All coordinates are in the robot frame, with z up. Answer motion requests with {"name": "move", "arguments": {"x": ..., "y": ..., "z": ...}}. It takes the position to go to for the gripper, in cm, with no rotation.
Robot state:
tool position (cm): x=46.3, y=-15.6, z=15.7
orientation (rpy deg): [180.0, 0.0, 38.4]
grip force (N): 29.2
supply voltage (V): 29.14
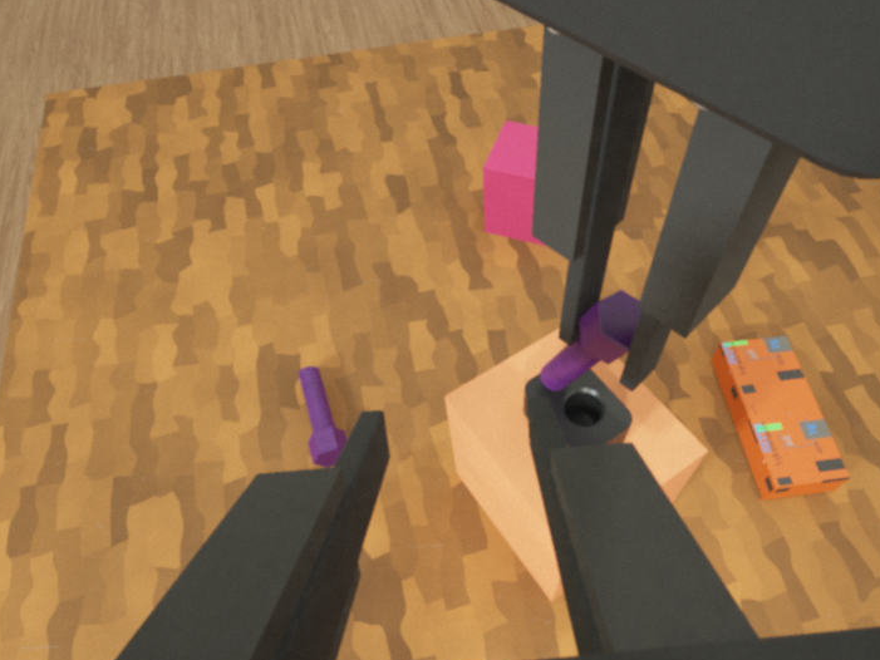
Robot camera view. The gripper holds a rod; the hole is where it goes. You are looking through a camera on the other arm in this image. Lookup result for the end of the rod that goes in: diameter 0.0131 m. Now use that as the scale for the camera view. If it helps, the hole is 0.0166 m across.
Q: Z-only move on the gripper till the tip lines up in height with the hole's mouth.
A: {"name": "move", "arguments": {"x": 46.3, "y": -15.6, "z": 15.2}}
